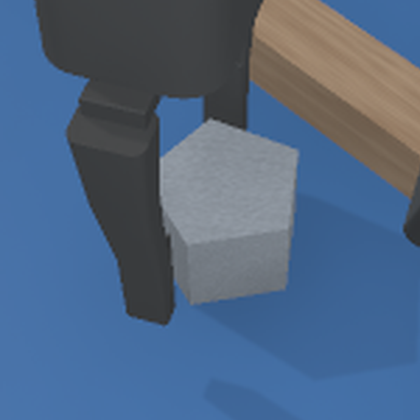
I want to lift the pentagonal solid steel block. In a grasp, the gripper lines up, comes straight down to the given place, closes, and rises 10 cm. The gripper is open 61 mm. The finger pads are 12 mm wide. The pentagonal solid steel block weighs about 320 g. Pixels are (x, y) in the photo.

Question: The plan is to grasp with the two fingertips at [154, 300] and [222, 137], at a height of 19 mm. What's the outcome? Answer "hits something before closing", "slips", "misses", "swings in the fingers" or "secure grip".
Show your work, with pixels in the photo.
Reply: Way in: clear.
The fingers overlap it by 12 mm from their tips.
Width at the pads: 42 mm
Once gripped, the pads press on it about 20° from head-on.
Weight: about 320 g
Center of mass: [225, 213], 9 mm horizontally from the middle of where it's gripped
The pads can hold that.
Answer: secure grip
